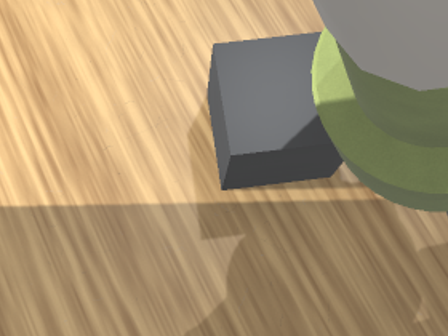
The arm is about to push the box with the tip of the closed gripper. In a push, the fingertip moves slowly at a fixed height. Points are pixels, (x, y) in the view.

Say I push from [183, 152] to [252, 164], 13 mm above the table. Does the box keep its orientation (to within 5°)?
No

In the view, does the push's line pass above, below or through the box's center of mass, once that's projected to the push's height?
Below it
